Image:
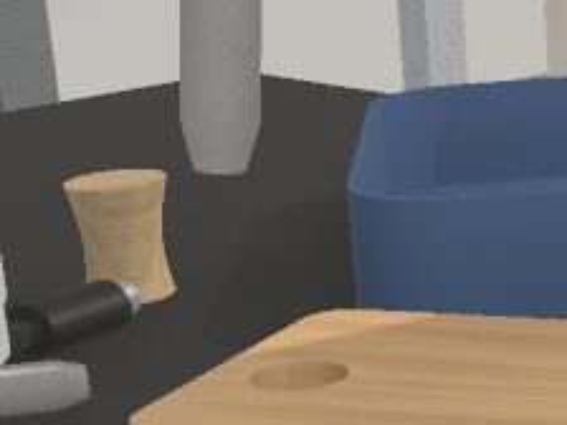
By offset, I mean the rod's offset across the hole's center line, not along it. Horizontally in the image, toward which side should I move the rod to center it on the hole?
The right.

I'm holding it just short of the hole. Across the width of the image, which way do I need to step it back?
To the right.

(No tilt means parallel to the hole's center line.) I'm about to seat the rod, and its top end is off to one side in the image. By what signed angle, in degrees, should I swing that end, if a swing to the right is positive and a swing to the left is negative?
-6.8°

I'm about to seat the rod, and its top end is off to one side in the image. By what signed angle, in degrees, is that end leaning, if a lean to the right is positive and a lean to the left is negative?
6.8°

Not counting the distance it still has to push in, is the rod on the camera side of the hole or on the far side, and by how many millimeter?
On the far side, 2.9 mm.

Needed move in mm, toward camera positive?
2.9 mm

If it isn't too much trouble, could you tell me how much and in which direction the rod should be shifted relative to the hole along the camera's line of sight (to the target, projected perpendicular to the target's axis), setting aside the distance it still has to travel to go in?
2.9 mm toward the camera
